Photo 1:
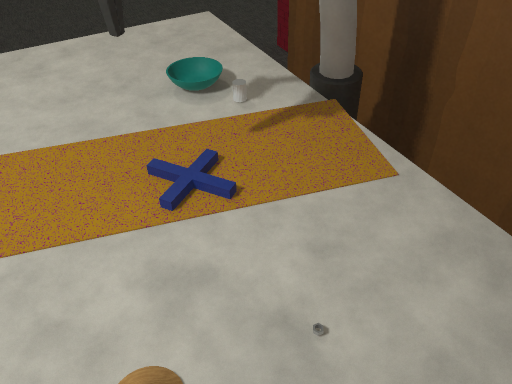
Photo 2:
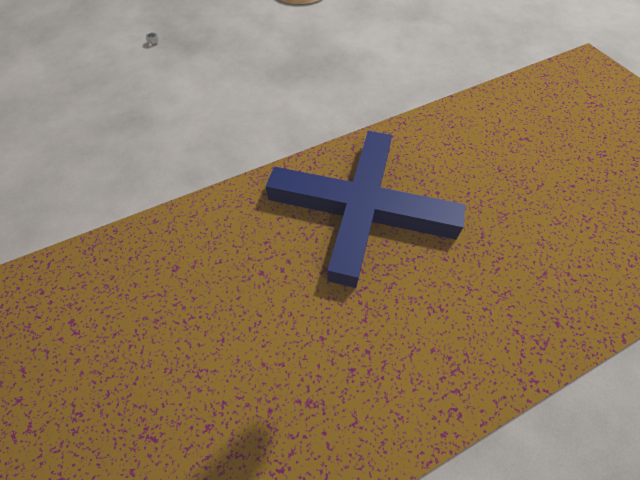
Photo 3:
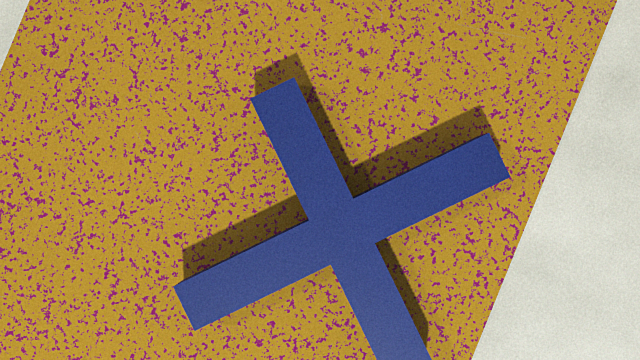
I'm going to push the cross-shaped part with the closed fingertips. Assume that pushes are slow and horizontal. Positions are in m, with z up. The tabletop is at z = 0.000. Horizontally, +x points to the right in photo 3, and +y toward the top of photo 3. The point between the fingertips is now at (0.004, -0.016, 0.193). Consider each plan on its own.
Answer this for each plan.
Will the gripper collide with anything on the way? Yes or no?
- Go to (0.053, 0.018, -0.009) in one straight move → Yes
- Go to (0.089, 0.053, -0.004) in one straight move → Yes
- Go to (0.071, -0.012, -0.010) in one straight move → Yes
